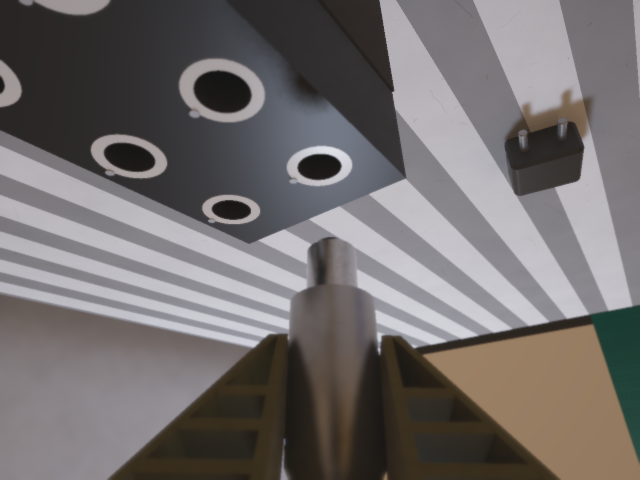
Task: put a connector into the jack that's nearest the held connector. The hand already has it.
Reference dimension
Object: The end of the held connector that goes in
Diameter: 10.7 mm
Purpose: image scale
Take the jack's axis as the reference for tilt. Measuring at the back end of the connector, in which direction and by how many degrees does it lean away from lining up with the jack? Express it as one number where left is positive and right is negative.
+2.3°

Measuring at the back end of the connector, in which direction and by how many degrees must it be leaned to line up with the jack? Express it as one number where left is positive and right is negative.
-2.3°

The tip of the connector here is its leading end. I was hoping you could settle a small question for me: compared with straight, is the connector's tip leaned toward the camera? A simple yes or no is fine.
No

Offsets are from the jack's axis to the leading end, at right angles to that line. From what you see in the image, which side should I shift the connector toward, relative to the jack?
The left

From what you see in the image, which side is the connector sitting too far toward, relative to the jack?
The right
